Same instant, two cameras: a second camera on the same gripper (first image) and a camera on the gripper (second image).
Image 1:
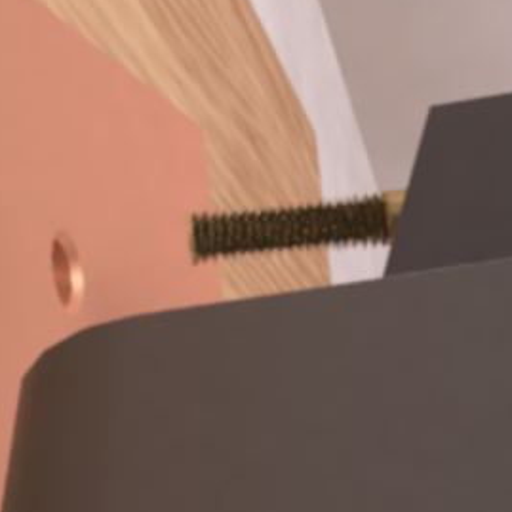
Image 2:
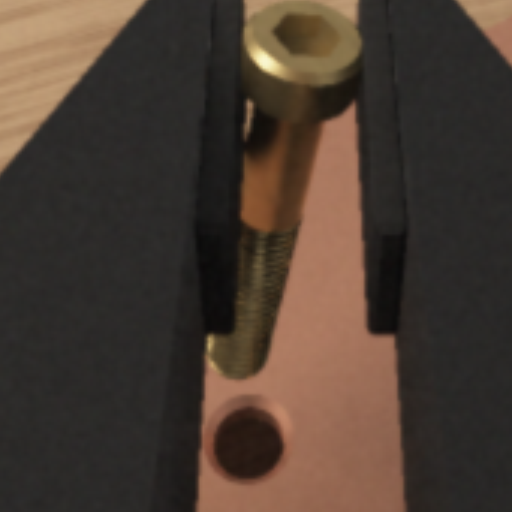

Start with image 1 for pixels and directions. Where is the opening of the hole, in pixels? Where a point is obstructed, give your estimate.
(67, 272)
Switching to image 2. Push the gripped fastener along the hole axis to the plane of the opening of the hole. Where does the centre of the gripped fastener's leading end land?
(241, 424)
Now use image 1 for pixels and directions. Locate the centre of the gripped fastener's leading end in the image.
(189, 238)
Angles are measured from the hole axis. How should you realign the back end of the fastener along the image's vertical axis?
Tilt it up
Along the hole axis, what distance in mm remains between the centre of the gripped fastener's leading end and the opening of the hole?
13.2 mm
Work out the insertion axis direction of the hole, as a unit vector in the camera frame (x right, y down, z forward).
[-0.98, 0.15, 0.14]
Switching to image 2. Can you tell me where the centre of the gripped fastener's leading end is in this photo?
(236, 352)
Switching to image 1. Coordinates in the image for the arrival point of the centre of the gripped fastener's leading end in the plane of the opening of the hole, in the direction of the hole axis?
(66, 257)
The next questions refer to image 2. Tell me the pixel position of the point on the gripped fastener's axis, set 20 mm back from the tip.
(268, 206)
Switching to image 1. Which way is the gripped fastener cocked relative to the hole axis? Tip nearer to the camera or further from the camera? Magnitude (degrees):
10° nearer
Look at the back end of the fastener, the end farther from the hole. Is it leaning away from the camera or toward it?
Away
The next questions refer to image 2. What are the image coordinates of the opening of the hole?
(248, 437)
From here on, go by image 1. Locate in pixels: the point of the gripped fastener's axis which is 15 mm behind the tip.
(335, 223)
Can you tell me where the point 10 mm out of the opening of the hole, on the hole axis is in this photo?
(160, 257)
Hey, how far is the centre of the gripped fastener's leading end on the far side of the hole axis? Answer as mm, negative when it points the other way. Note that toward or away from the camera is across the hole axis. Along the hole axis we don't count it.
0.3
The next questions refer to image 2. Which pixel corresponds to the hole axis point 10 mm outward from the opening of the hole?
(245, 384)
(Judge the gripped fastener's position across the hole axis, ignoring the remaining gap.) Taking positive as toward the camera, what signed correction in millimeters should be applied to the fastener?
+1.4 mm
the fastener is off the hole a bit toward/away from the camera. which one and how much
away, 1.4 mm
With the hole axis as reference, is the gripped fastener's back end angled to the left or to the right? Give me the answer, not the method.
right
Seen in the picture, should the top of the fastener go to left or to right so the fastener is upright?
left
